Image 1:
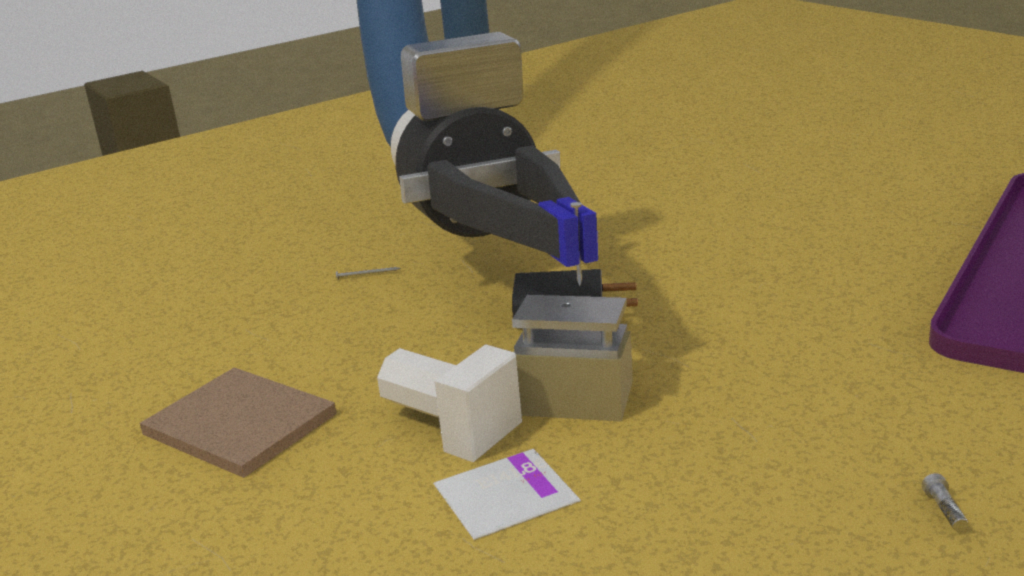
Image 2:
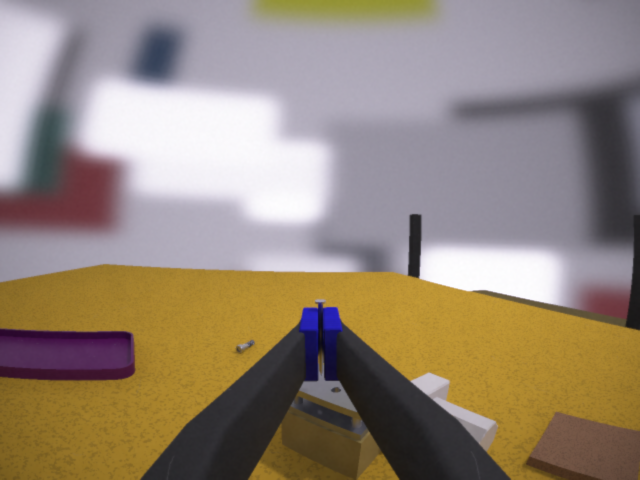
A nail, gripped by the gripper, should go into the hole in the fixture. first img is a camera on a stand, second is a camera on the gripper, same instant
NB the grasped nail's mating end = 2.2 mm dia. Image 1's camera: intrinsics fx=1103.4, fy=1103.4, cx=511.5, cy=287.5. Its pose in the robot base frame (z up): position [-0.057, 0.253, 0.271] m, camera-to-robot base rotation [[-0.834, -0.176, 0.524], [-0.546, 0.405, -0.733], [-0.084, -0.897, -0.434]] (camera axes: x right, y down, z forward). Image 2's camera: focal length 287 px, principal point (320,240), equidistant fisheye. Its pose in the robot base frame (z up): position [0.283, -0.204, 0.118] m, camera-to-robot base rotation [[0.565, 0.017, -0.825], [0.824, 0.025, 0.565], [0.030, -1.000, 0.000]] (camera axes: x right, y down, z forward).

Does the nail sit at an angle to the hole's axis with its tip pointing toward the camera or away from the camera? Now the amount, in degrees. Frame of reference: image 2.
0°
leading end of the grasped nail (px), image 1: (579,285)
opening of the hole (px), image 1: (565,305)
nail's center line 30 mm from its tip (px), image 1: (576,222)
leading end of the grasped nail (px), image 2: (321,375)
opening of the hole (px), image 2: (335,389)
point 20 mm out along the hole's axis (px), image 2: (336,354)
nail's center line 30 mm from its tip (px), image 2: (320,318)
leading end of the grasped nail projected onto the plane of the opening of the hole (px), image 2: (321,389)
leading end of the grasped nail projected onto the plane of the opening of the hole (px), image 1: (580,302)

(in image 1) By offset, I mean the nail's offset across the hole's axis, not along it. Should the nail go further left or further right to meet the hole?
left

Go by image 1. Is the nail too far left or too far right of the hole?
right
